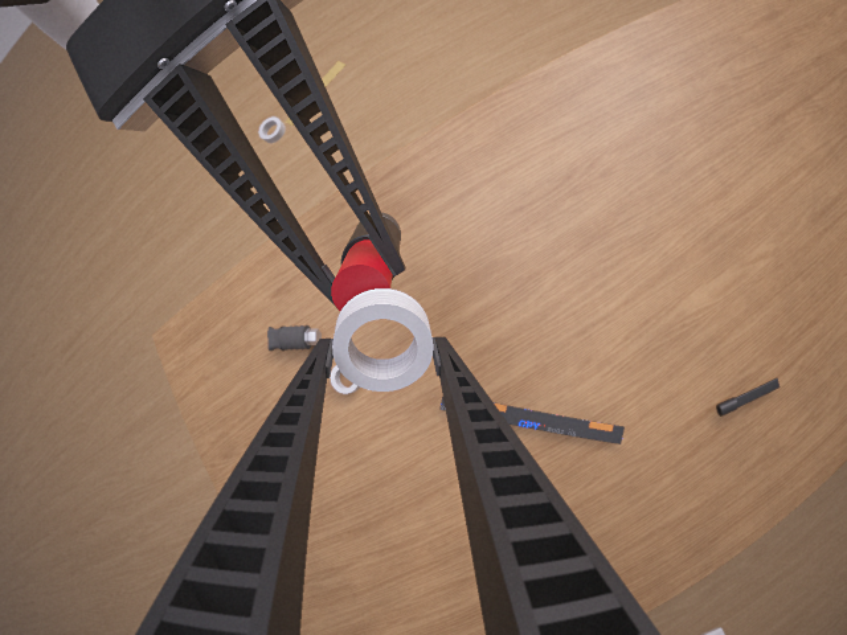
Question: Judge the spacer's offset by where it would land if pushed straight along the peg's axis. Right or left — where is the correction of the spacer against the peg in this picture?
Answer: Left

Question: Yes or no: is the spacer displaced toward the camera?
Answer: No

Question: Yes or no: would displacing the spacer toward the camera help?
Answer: Yes

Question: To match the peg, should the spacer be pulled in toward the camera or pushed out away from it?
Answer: Pulled in

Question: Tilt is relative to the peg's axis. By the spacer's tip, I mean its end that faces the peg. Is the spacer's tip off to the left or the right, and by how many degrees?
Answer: The left, 4°

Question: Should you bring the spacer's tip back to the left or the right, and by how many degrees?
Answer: The right, 4°
